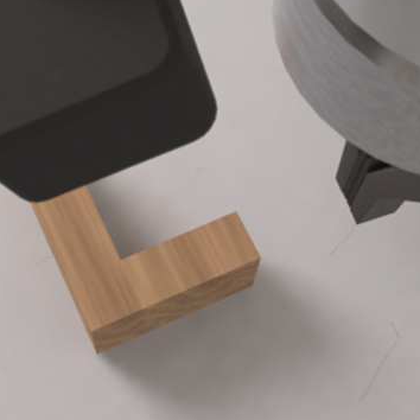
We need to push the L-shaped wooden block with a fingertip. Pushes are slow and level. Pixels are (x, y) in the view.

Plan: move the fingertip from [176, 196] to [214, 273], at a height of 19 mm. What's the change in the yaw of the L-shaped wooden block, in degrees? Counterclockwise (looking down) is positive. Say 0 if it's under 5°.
-25

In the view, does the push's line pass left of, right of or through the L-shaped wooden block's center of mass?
Right of it
